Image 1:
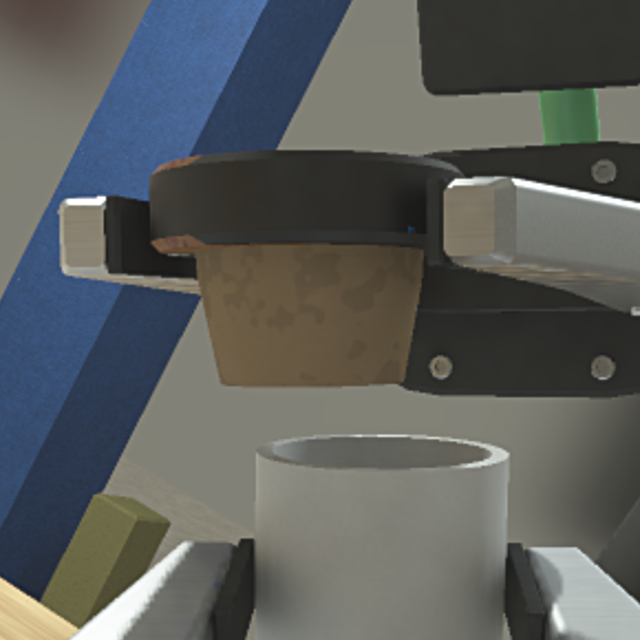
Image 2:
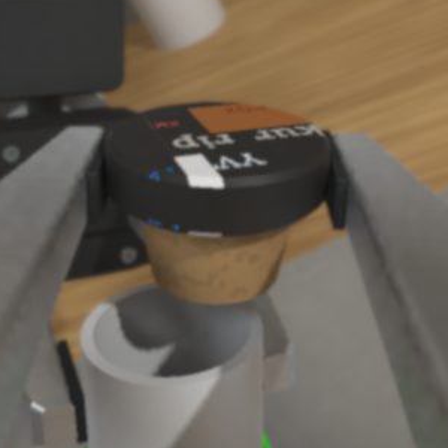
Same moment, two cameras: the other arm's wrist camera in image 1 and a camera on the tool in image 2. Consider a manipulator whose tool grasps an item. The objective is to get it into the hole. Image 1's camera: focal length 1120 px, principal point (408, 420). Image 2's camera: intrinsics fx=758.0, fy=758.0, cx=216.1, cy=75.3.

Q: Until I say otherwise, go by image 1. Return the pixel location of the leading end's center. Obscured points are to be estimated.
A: (312, 382)
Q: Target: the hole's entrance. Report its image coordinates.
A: (382, 450)
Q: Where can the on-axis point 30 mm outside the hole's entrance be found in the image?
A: (387, 194)
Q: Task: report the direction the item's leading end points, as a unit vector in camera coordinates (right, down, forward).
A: [0.01, 1.00, 0.09]
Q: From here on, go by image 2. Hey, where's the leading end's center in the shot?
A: (214, 268)
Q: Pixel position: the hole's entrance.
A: (172, 327)
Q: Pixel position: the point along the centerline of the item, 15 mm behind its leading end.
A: (216, 186)
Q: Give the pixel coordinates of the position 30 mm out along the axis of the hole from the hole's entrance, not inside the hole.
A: (166, 157)
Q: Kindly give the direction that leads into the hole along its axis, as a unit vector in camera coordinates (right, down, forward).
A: [0.02, 0.97, 0.26]
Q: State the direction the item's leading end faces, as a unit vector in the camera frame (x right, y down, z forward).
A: [-0.02, 0.96, 0.28]
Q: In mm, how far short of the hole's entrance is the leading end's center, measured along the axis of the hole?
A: 8 mm
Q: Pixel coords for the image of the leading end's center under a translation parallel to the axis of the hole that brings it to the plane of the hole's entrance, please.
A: (215, 311)
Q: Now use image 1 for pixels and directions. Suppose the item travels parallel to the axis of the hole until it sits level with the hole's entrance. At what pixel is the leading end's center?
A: (312, 451)
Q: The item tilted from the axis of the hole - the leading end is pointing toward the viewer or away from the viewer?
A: toward
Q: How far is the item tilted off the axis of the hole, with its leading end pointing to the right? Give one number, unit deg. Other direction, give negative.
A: +1.6
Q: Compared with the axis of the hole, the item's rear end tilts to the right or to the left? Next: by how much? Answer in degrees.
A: 1.6° left
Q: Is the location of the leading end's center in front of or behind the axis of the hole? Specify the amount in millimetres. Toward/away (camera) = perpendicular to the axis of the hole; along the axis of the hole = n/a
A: 1 mm in front
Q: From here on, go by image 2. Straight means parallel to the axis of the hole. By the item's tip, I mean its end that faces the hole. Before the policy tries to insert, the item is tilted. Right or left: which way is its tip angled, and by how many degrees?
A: Left, 2.1 degrees
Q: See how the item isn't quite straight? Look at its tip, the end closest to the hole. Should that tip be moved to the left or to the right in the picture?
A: Right
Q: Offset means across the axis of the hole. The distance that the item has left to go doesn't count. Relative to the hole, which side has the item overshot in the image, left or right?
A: Right
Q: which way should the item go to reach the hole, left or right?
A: left
